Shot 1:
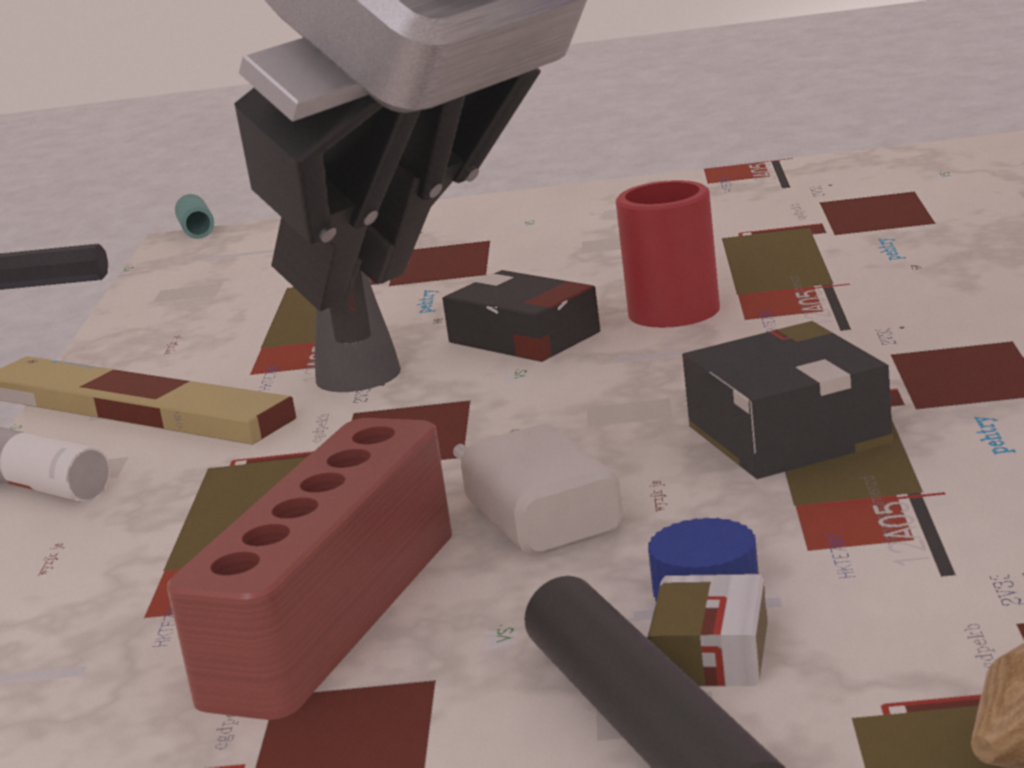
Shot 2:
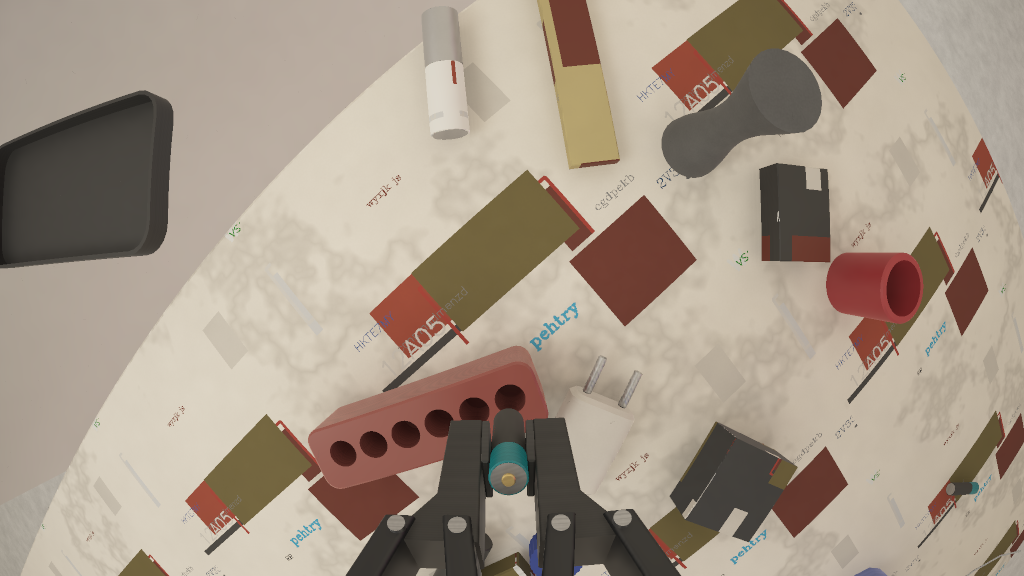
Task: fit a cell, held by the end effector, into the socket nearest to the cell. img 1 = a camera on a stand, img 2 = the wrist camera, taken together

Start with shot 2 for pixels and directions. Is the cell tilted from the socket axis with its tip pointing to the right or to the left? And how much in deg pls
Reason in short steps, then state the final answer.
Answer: Tip at (508, 422)
30 mm back along its center line: (508, 457)
If it were straight, that would be at (508, 457)
The difference has a component of 0.4 px to the right
At about 3.49 px/mm, that's 0.4 / 3.49 = 0.1 mm
Its rear end leans asin(0.1 / 30) = 0° that way
Final answer: 0 degrees
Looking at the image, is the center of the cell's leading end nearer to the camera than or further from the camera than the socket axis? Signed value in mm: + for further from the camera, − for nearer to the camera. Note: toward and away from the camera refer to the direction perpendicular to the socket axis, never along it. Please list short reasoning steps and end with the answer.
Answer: Shot 2: tip at (508, 422), socket at (510, 399)
Shot 1: tip at (353, 337), socket at (373, 435)
Let g be the gap along the axis, d the offset away from shot 2's camera, and s the offset to the right in shot 2
s ≈ -0.5 mm
In shot 2 it looks 8.1 mm out along the axis: 0.3 g + 0.96 d = 8.1
In shot 1 it looks 28.3 mm out along the axis: 0.92 g - 0.3 d + 0.24 s = 28.3
Solving: g = 30.5 mm, d = -1.1 mm
Final answer: -1.1
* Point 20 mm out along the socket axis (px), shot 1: (362, 371)
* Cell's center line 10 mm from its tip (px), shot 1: (347, 304)
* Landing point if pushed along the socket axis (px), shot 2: (508, 397)
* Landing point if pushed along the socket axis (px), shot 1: (369, 435)
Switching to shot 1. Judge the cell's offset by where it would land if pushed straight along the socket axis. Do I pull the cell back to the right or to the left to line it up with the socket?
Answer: right
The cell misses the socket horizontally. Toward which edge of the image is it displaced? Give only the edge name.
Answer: left
